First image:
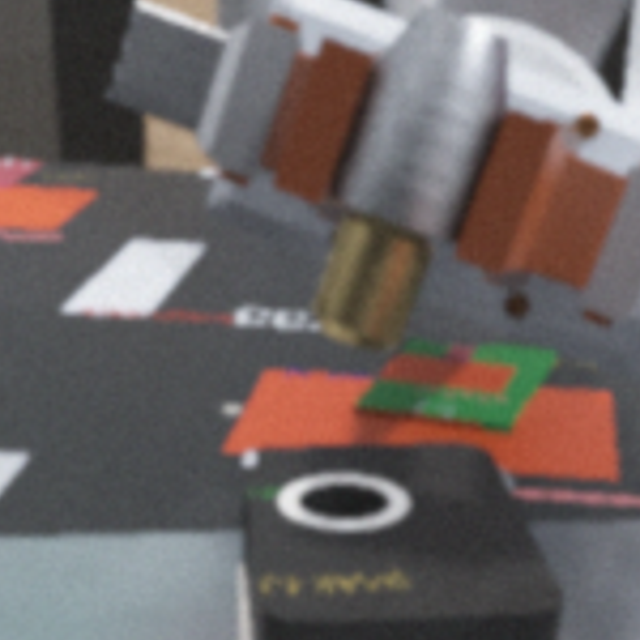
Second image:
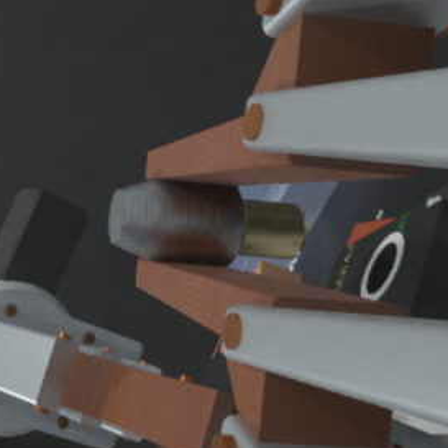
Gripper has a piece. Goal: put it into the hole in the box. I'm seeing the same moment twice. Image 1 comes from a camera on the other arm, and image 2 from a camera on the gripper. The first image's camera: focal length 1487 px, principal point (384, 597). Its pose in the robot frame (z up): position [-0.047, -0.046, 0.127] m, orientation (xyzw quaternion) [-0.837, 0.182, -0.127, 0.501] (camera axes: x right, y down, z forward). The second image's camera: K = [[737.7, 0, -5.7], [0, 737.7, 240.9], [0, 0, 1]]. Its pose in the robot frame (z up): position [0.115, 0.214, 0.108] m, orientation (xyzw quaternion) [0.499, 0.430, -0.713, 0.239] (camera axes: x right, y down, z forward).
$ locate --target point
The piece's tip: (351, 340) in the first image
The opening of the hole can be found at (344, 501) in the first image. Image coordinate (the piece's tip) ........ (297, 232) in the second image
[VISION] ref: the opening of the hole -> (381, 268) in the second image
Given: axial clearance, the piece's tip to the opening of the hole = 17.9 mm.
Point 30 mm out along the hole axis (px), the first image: (349, 242)
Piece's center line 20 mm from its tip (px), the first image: (413, 166)
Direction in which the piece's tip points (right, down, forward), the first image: [-0.35, 0.90, 0.26]
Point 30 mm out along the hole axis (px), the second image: (232, 210)
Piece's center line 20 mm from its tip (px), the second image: (196, 223)
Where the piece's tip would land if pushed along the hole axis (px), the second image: (390, 267)
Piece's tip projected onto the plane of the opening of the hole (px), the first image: (347, 486)
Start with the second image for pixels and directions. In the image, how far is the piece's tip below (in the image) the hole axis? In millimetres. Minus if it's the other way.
-0.7
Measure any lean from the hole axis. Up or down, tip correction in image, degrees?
Down 15°
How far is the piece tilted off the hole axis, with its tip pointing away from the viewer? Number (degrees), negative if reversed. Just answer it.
16
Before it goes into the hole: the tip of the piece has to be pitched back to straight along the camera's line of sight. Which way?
Toward the lens
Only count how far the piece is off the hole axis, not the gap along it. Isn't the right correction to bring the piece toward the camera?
No
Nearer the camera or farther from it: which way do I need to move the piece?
Farther from it.
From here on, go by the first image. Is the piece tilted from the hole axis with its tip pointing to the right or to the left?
Left
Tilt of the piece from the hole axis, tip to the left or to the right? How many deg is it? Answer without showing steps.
Left, 19°
